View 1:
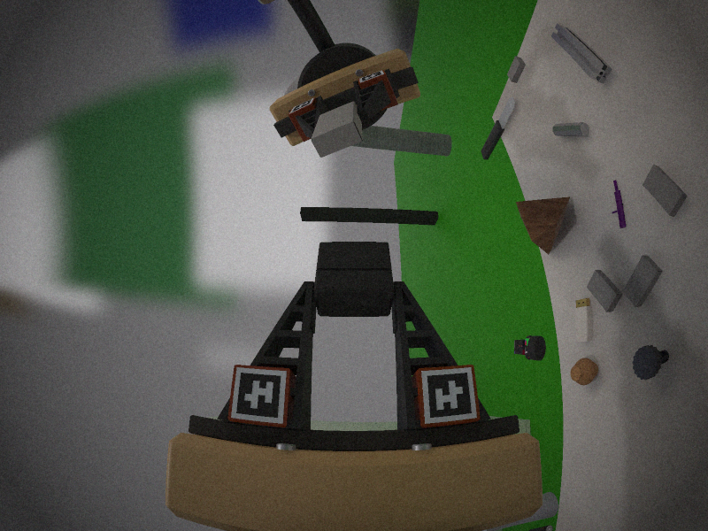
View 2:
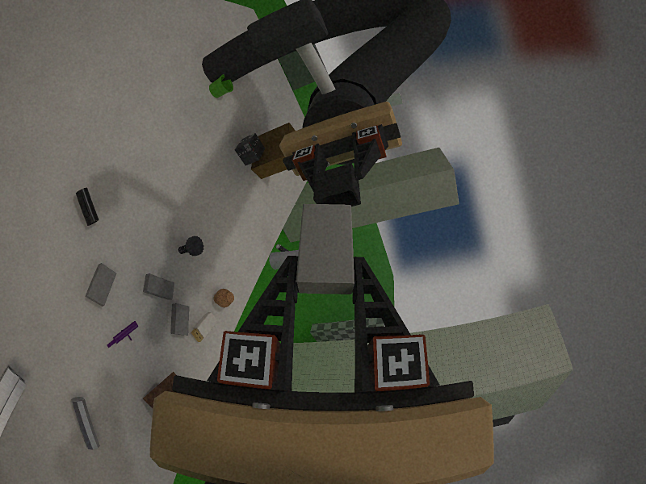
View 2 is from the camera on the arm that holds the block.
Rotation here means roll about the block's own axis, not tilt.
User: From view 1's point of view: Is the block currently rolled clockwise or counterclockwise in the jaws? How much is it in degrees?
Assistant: 0 deg
